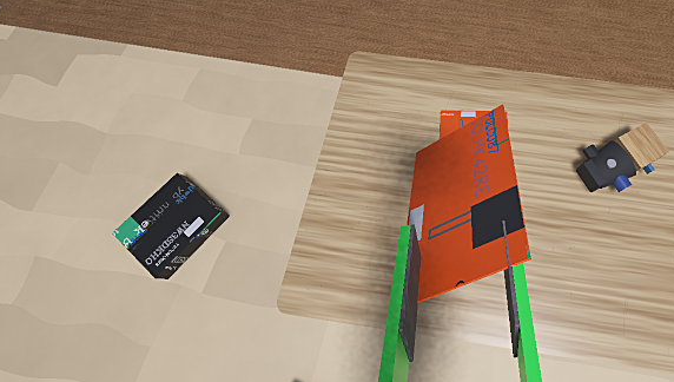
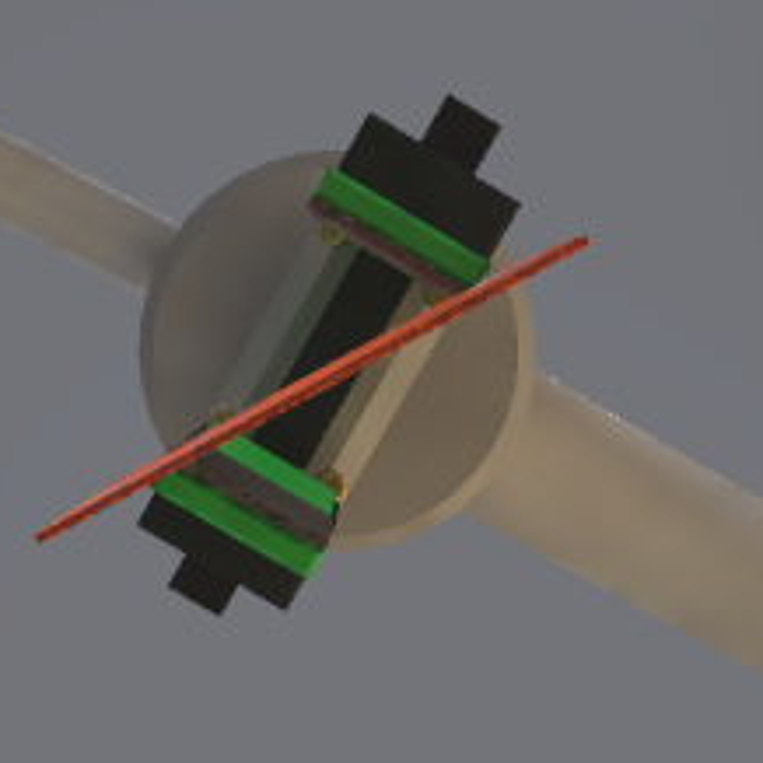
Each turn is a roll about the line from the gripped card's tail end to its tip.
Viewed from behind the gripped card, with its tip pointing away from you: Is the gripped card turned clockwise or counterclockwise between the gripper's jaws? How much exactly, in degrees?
31° counterclockwise
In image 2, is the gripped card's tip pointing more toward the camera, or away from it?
Toward
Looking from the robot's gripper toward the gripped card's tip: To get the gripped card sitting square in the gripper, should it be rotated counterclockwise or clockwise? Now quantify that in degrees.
31° clockwise
